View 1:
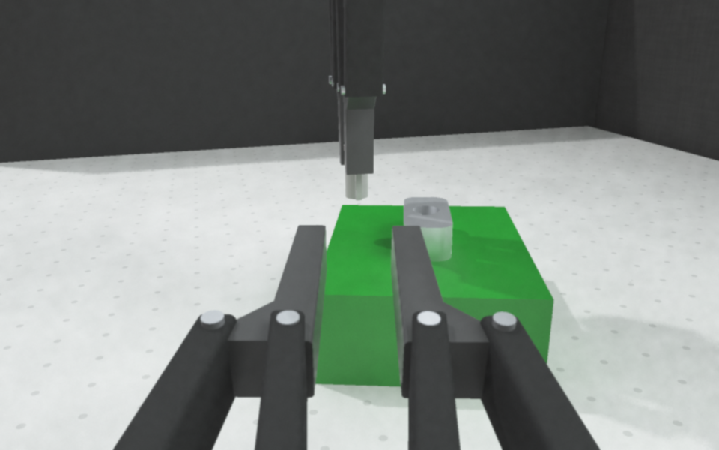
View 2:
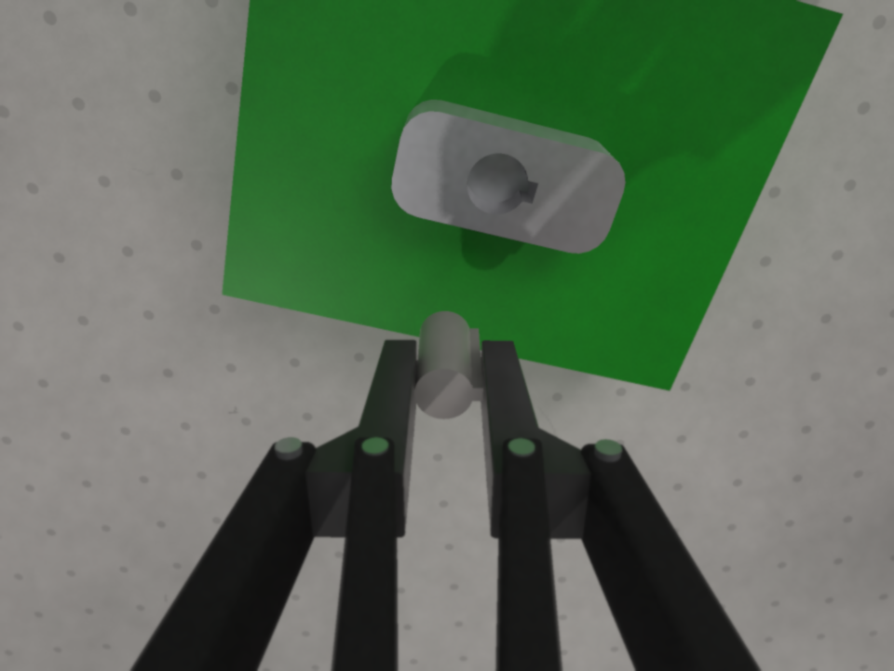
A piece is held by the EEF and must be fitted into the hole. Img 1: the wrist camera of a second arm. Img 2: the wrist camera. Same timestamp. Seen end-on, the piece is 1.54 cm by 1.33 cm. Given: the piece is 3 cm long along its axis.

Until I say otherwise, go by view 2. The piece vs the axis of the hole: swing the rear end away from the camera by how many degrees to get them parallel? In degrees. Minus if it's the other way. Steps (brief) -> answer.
Leading end at x=445, y=334
20 mm back along its center line: x=444, y=372
If it were straight, that would be at x=444, y=372
The difference has a component of 0.0 px closer to the camera
At about 3.66 px/mm, that's 0.0 / 3.66 = 0.0 mm
Its rear end leans asin(0.0 / 20) = 0° that way
=> 0
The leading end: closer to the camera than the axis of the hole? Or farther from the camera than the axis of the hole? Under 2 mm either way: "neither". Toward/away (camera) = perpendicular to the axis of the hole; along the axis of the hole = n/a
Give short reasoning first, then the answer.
View 2: leading end at x=445, y=334, hole at x=497, y=184
View 1: leading end at x=356, y=196, hole at x=426, y=209
Let g be the gap along the axis, d the offset away from view 2's camera, and s the offset to the right in view 2
s ≈ -15.9 mm
In view 2 it looks 33.8 mm out along the axis: 0.26 g + 0.95 d + 0.17 s = 33.8
In view 1 it looks 6.9 mm out along the axis: 0.95 g - 0.11 d - 0.28 s = 6.9
Solving: g = 6.8 mm, d = 36.6 mm
=> farther
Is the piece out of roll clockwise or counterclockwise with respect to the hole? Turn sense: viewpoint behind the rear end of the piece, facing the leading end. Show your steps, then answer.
Across its leading end, its midline runs from x=415, y=333 to x=474, y=334
Matched to the hole, that would run from x=416, y=327 to x=473, y=340
So it's rolled about 13° counterclockwise
=> counterclockwise
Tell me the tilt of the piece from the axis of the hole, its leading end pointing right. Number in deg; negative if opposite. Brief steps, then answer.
Leading end at x=445, y=334
20 mm back along its center line: x=444, y=372
If it were straight, that would be at x=444, y=372
The difference has a component of 0.0 px left
At about 4.22 px/mm, that's 0.0 / 4.22 = 0.0 mm
Its rear end leans asin(0.0 / 20) = 0° that way
=> 0
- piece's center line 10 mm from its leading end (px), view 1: x=356, y=179
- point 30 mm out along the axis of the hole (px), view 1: x=427, y=158
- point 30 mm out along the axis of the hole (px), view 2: x=506, y=222
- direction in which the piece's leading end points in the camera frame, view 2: [0.00, -0.46, 0.89]
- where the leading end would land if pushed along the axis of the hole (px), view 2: x=445, y=323
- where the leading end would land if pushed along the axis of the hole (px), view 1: x=356, y=207
